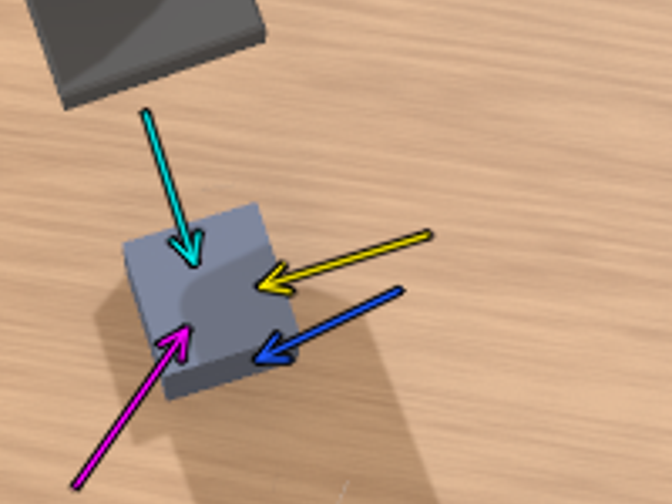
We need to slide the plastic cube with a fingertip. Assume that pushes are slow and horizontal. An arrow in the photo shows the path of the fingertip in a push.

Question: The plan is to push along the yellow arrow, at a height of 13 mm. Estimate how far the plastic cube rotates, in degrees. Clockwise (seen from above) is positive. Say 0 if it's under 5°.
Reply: 0
